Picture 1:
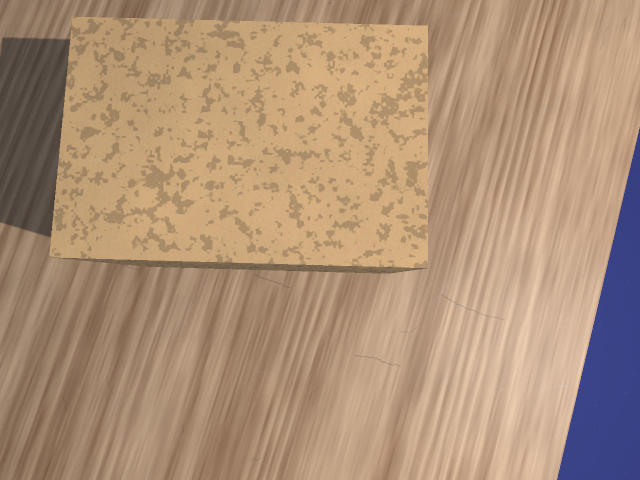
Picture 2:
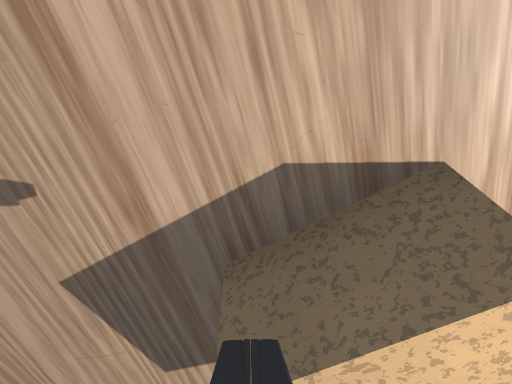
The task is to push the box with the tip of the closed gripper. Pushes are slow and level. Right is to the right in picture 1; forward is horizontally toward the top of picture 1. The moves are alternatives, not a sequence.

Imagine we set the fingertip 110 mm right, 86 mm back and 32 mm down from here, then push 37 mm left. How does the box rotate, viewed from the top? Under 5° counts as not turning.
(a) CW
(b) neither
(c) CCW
b

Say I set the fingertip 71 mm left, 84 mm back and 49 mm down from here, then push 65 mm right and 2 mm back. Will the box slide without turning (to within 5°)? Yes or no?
Yes

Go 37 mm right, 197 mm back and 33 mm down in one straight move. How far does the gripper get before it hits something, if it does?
About 80 mm

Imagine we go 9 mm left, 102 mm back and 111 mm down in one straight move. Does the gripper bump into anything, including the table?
Yes.
